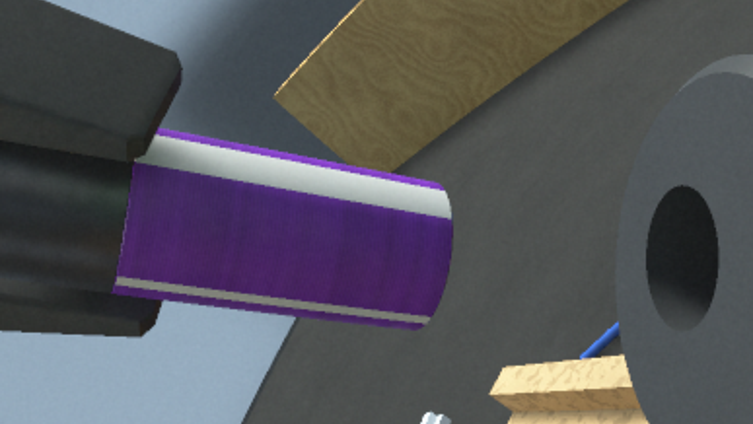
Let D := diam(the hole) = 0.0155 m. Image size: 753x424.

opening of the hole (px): (680, 258)
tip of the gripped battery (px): (425, 256)
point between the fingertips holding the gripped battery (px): (163, 201)
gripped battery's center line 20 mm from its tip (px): (227, 225)
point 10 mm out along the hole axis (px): (594, 258)
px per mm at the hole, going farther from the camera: 4.7
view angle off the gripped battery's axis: 68.2°
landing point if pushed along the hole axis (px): (662, 256)
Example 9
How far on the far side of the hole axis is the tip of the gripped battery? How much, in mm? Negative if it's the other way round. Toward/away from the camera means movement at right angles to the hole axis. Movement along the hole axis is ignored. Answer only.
+3.8
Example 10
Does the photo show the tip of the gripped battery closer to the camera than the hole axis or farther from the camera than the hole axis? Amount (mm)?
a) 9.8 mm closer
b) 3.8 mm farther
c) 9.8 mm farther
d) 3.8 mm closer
b
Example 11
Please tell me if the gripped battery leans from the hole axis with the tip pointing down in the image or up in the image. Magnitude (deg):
8.1° down
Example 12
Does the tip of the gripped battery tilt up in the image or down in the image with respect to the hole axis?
down
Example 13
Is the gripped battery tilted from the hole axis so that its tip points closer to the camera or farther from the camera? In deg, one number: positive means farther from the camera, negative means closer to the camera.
+7.4
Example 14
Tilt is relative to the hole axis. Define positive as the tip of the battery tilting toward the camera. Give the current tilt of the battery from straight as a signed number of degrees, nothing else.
-7.4
